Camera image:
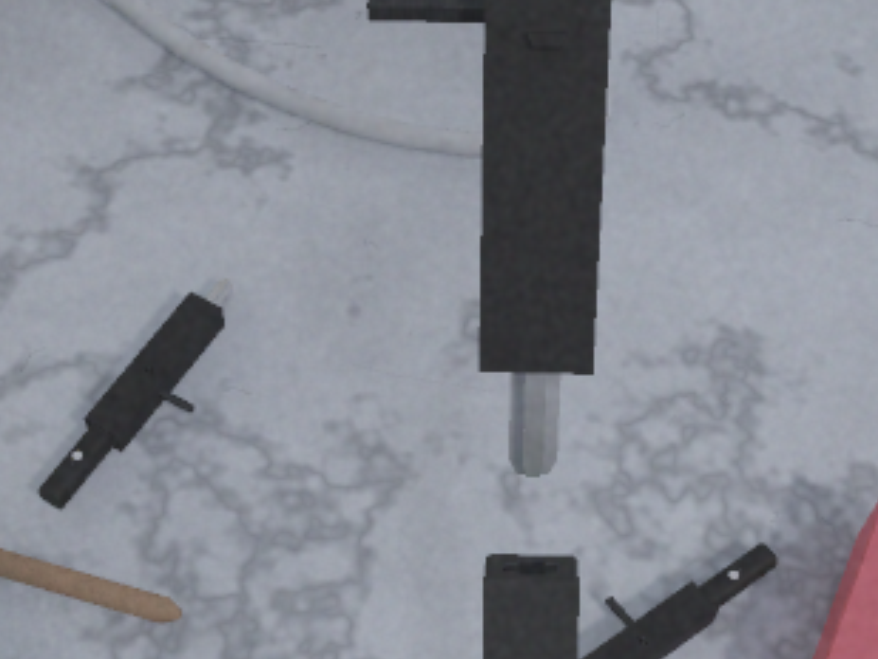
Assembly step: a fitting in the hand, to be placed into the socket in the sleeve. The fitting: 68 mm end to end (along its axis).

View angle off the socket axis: 73°
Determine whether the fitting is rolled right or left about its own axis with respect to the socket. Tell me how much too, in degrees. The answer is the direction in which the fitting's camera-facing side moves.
Hard to tell from this view: somewhere between 7° left and 21° right. A closer look or another angle would help.
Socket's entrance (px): (531, 567)
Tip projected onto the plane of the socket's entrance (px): (530, 573)
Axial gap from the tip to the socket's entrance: 8 mm
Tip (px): (532, 472)
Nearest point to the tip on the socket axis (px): (533, 467)
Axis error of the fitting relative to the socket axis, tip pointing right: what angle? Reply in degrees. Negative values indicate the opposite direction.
-1
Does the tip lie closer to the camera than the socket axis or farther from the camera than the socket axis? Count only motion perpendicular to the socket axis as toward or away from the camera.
Closer
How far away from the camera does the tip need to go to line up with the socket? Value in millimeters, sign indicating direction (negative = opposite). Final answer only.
2
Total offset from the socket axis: 2 mm
